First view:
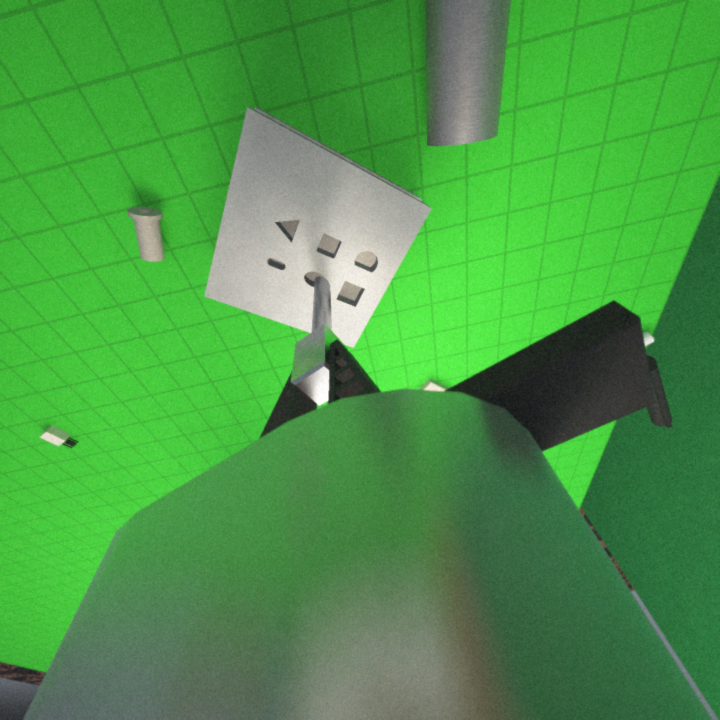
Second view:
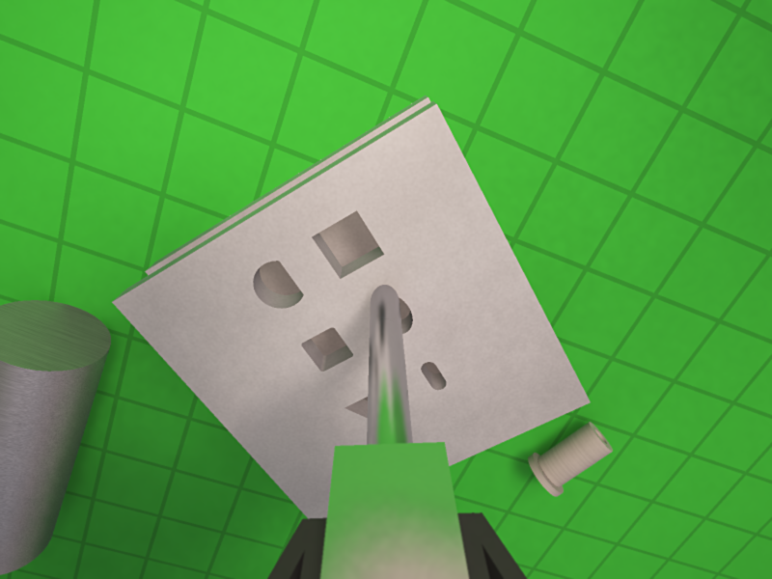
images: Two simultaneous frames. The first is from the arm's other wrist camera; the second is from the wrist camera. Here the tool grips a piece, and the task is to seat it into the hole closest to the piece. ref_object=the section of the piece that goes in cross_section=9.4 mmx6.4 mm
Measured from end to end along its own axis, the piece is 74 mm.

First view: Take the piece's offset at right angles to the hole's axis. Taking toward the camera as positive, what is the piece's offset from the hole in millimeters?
-1.4 mm

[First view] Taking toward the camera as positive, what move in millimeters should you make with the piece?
1.4 mm

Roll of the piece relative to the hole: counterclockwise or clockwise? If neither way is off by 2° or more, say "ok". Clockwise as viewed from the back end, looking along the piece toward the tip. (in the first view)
Clockwise
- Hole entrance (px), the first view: (314, 279)
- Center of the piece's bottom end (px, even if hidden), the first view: (322, 284)
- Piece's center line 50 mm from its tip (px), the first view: (322, 342)
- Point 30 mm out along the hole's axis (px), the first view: (313, 310)
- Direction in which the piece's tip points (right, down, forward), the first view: [-0.09, -0.61, 0.79]
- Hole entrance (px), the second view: (393, 314)
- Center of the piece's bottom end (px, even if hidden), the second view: (384, 303)
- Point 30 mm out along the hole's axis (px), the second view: (399, 396)
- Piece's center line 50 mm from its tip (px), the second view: (390, 474)
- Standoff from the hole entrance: 1.1 mm
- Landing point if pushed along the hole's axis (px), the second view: (384, 301)
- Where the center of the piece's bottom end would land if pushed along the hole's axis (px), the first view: (322, 283)
